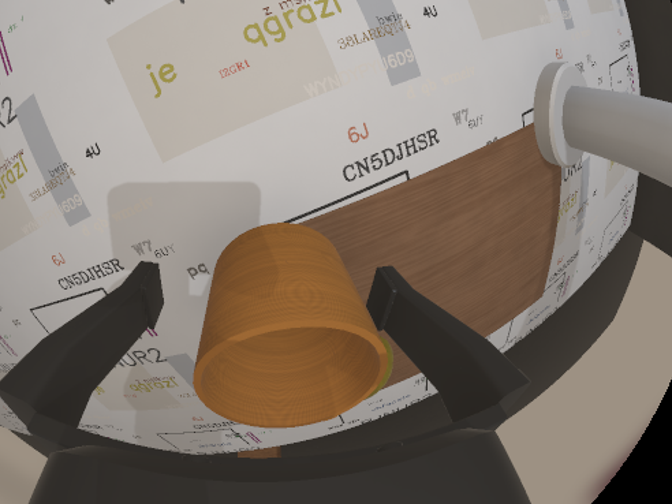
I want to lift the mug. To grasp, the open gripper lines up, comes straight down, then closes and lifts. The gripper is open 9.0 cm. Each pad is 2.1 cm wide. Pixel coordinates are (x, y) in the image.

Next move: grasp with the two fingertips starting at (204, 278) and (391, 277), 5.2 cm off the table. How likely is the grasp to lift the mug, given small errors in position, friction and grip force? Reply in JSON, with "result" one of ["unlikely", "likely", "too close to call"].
{"result": "too close to call"}
